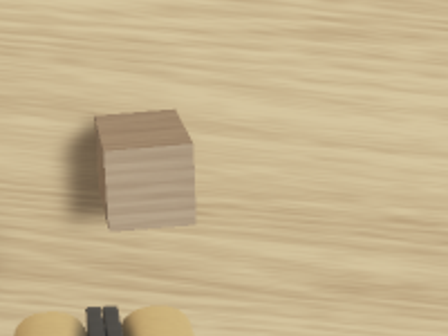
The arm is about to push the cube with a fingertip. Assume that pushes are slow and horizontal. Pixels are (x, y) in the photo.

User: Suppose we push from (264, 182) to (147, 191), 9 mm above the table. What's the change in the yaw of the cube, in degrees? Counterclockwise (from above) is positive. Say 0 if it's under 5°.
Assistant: -64
